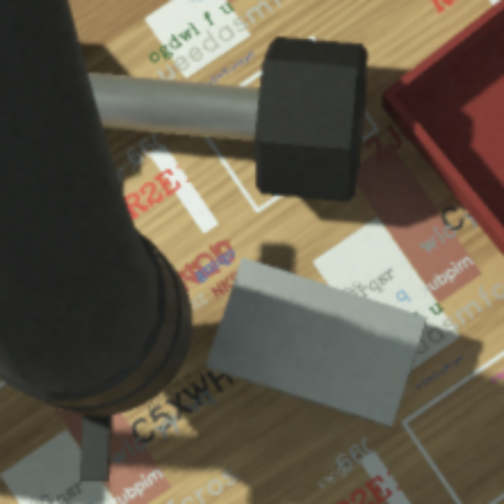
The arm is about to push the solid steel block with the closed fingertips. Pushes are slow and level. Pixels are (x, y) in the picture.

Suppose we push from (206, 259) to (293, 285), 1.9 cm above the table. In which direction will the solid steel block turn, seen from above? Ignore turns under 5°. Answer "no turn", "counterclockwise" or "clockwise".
clockwise
